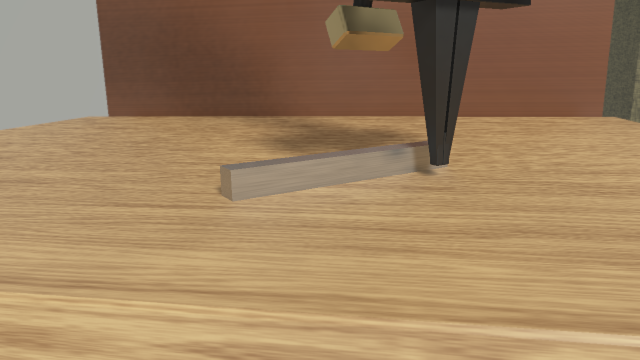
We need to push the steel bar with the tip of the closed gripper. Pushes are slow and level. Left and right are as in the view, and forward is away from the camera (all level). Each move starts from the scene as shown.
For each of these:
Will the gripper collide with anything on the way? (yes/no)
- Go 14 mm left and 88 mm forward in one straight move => yes
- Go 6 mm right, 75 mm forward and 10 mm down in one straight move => yes
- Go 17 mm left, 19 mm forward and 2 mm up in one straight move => yes
